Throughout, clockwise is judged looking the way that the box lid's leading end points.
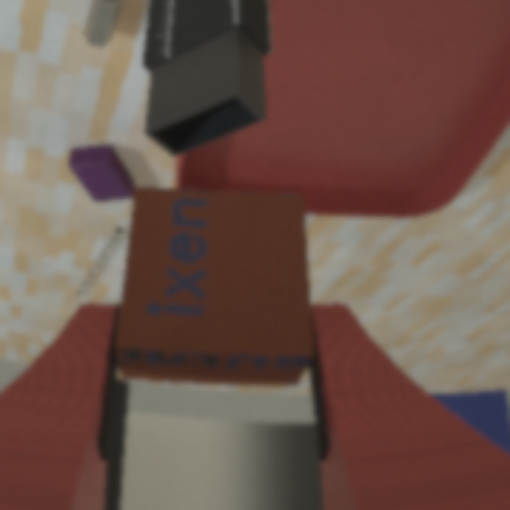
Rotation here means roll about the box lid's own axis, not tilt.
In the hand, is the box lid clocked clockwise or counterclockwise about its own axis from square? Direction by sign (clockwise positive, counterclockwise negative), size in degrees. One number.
3

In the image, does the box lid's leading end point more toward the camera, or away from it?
Away
